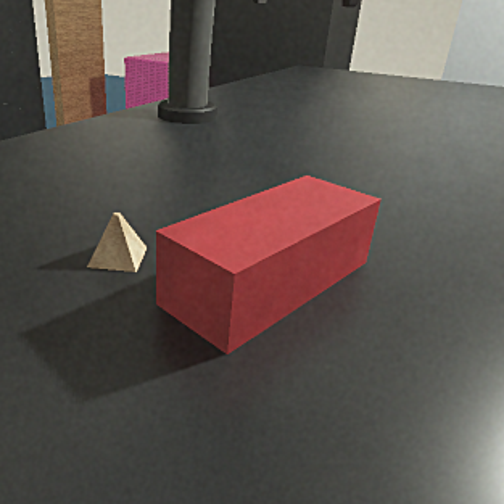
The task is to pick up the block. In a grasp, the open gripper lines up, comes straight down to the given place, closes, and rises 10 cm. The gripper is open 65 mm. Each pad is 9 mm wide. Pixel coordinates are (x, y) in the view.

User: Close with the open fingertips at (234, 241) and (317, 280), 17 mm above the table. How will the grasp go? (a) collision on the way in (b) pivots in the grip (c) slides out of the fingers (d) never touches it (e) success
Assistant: e
